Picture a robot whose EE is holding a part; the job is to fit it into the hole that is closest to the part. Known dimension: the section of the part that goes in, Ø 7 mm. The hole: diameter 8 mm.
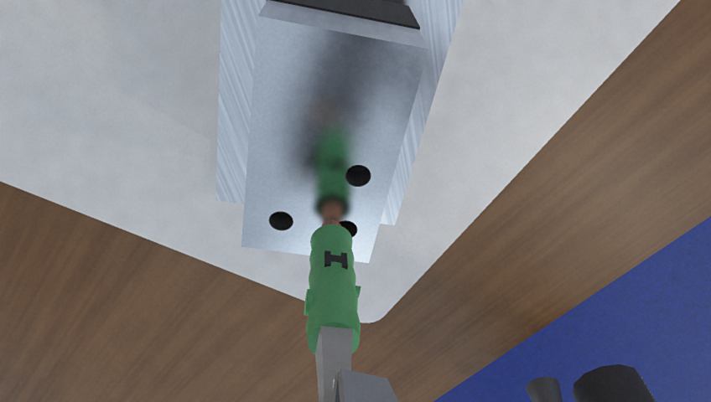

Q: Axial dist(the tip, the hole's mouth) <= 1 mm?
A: Yes
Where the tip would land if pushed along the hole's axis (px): (331, 226)
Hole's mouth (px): (345, 229)

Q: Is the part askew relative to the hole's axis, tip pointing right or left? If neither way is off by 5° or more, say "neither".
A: neither

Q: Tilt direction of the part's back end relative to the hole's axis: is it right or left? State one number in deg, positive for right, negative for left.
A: 2

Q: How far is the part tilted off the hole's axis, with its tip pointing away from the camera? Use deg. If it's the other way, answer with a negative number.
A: 6
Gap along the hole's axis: 0.5 mm
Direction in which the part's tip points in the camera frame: [-0.06, -0.48, 0.87]
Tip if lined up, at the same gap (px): (345, 230)
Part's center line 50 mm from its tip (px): (333, 331)
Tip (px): (331, 227)
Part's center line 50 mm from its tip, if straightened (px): (327, 345)

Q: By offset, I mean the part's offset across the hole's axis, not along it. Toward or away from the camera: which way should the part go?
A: Away from the camera
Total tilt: 6°
